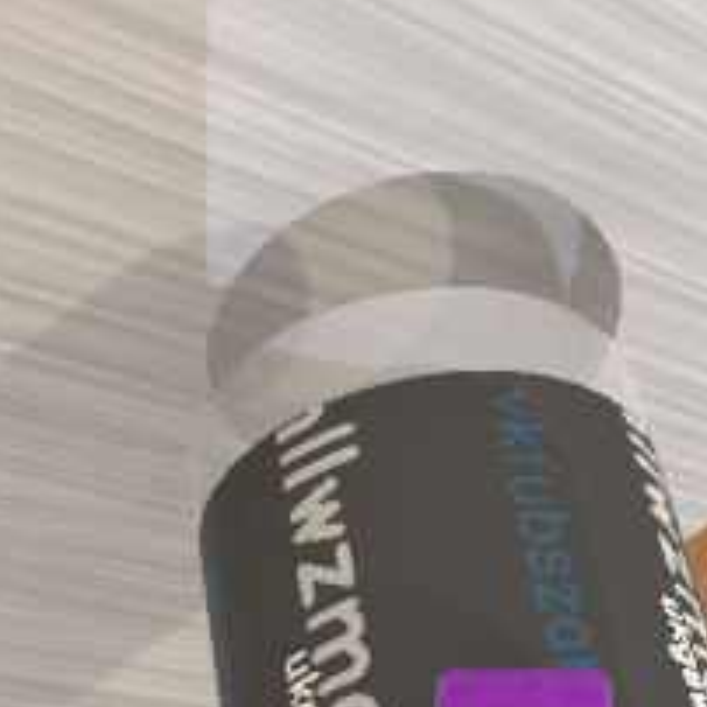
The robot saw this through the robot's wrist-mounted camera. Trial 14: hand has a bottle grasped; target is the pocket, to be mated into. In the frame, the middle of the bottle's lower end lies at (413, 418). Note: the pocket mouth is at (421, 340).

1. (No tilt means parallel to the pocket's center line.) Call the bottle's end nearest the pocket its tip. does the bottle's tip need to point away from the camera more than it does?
yes
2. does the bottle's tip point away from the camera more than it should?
no
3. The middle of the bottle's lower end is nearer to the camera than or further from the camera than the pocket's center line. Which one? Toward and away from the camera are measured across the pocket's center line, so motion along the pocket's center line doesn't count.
Nearer
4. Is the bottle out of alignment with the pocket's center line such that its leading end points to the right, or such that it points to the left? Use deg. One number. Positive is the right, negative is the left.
+5
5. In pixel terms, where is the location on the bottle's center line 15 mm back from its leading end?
(447, 574)
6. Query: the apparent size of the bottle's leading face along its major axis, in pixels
395
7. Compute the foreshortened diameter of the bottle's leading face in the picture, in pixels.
235
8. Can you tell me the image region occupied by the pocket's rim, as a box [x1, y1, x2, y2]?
[208, 170, 621, 484]
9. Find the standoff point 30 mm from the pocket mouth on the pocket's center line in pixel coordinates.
(515, 606)
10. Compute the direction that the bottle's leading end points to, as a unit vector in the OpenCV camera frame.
[-0.25, -0.81, 0.53]
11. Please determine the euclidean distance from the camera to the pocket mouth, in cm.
15.2 cm
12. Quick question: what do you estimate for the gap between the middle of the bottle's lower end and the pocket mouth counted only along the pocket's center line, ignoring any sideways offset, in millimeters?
13.1
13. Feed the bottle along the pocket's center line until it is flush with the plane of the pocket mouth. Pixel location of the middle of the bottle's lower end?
(376, 308)
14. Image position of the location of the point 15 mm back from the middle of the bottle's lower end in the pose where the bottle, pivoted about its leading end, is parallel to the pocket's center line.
(461, 559)
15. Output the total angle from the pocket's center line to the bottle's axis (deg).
7
